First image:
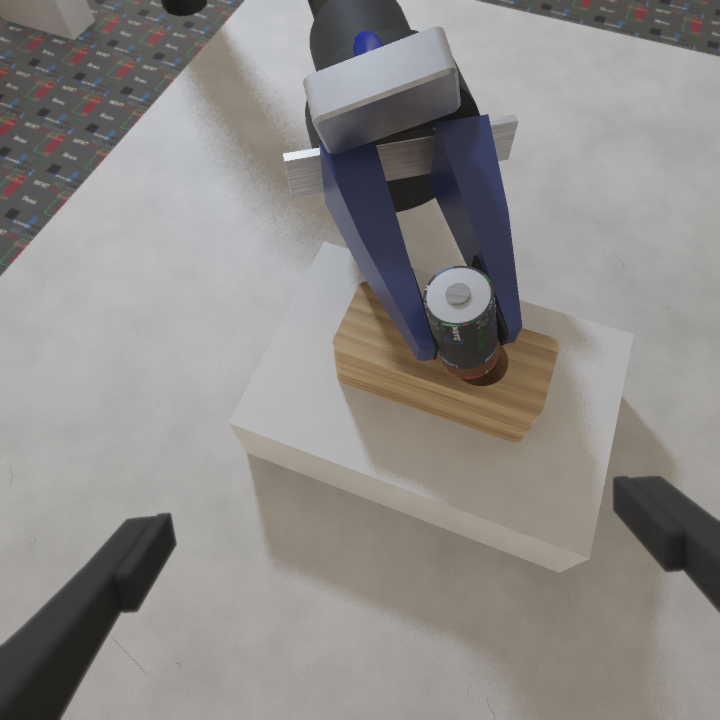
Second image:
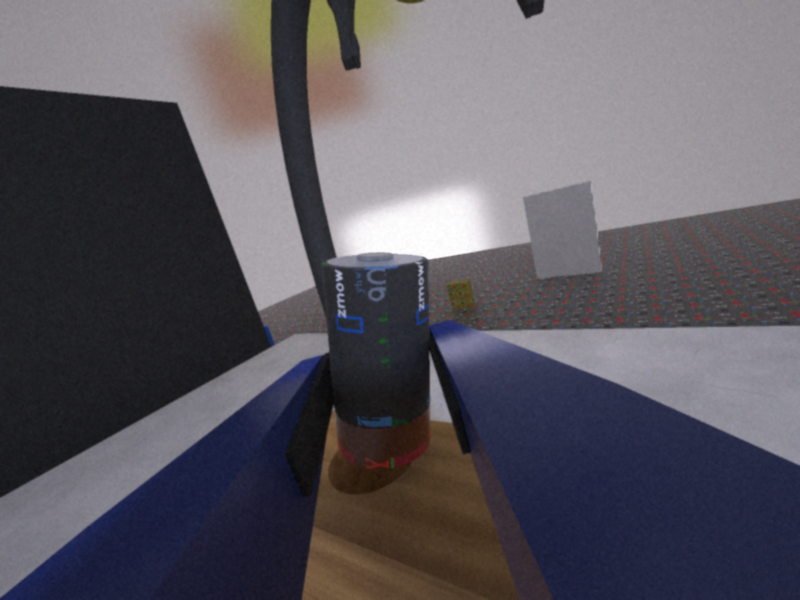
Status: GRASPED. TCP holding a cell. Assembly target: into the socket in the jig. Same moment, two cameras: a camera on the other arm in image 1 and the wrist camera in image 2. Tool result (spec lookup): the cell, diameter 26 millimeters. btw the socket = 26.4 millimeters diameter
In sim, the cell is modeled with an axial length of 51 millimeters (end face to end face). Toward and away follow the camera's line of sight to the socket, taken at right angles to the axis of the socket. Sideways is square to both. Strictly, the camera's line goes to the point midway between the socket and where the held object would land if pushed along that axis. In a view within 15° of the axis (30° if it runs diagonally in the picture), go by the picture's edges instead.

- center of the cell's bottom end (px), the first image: x=468, y=352
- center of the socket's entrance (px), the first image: x=479, y=359
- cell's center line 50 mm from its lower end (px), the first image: x=458, y=294
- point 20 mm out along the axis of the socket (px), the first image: x=486, y=337
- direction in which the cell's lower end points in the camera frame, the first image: [0.24, 0.41, 0.88]
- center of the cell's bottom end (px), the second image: x=384, y=436
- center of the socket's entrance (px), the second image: x=372, y=456
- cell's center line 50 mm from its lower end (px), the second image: x=375, y=259
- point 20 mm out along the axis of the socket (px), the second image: x=351, y=396
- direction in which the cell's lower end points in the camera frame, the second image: [0.03, 0.97, 0.24]
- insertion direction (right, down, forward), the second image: [0.26, 0.94, 0.23]
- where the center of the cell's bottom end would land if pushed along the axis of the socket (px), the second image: x=390, y=455
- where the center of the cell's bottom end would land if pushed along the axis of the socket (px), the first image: x=466, y=359
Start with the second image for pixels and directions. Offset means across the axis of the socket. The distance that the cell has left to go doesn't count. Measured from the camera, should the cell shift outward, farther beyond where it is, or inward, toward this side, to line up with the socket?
Outward
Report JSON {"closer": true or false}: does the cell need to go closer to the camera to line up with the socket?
{"closer": false}
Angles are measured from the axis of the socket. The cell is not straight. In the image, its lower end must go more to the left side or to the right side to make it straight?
right
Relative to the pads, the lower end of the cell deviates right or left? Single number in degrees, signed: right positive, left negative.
-13.3
